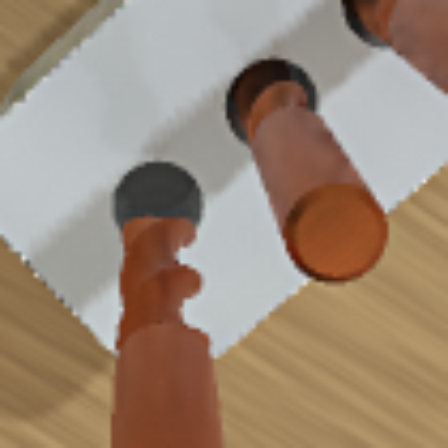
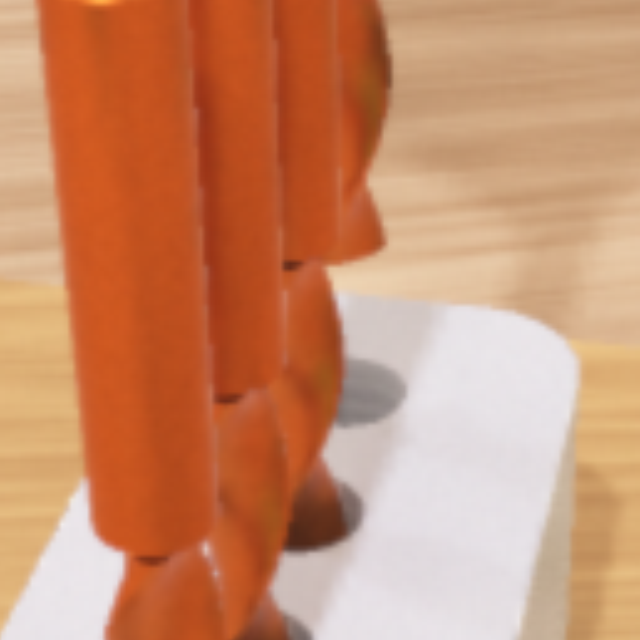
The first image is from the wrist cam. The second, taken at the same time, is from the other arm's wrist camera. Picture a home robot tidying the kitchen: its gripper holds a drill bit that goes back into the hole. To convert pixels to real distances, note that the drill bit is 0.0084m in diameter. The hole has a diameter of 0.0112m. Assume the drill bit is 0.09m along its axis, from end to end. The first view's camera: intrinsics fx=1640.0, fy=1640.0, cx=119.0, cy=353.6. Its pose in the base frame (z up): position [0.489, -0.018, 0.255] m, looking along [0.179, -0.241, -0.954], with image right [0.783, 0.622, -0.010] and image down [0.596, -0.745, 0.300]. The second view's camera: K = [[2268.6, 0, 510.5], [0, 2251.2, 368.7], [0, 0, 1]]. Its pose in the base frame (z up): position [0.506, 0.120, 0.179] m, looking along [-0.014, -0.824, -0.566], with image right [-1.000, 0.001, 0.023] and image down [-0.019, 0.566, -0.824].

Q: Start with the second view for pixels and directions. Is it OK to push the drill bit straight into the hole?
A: Yes. It's lined up and straight, so guide it straight in.
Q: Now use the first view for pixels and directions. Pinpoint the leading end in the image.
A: (159,233)
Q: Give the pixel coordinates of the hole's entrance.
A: (157,206)
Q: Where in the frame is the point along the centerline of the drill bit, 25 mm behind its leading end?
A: (161,291)
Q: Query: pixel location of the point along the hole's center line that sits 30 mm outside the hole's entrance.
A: (161,267)
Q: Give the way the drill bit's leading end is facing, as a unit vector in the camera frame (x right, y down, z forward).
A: [0.01, -0.30, 0.95]
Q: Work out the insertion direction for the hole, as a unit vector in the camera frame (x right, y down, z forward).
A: [0.01, -0.30, 0.95]
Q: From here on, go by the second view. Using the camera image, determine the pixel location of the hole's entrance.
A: (345,391)
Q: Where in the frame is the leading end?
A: (344,251)
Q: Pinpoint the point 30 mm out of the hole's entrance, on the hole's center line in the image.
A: (339,102)
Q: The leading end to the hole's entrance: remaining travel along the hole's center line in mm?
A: 15 mm
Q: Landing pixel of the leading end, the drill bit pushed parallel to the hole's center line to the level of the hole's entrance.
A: (347,392)
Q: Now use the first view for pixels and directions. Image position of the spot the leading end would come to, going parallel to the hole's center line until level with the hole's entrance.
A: (157,204)
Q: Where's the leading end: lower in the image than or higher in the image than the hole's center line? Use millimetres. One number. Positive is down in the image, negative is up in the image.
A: 0
